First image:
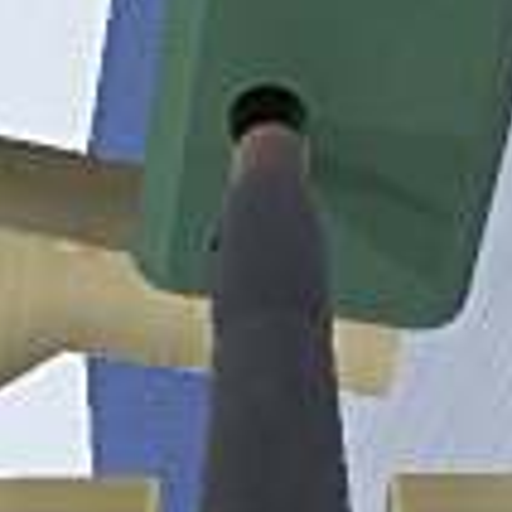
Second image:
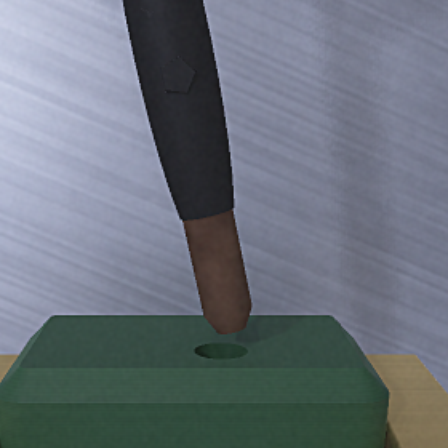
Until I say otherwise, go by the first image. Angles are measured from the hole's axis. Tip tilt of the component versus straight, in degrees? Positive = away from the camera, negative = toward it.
+12°

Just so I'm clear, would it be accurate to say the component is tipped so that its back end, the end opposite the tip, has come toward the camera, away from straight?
Yes

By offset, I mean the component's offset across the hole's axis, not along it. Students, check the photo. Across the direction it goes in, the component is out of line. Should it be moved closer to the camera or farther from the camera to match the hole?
Closer

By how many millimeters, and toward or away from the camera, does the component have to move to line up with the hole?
1 mm toward the camera.

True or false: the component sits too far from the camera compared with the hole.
True
